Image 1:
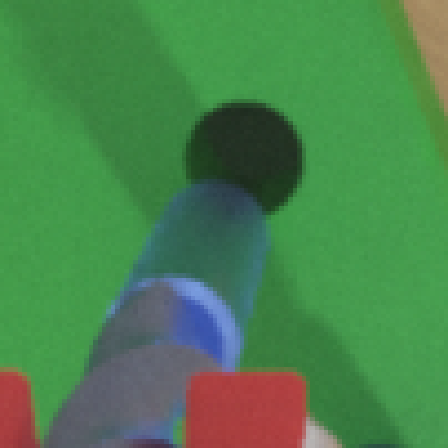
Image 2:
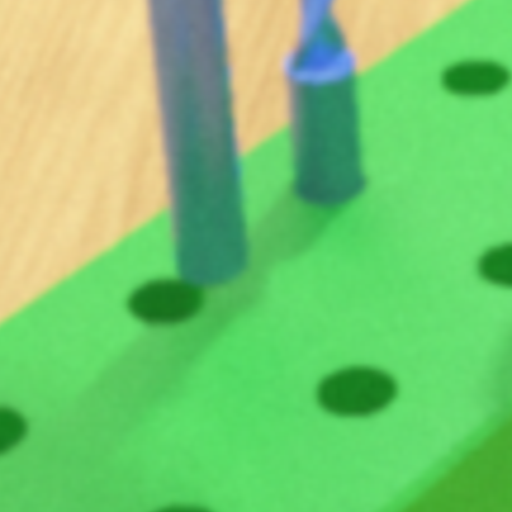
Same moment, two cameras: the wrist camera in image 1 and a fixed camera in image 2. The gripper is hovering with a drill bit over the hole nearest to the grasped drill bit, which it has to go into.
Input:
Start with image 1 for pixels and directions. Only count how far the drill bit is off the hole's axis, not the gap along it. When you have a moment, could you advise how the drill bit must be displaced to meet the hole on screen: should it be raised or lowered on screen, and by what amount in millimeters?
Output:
Raised, 5.1 mm

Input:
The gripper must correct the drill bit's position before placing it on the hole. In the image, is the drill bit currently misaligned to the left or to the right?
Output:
To the left
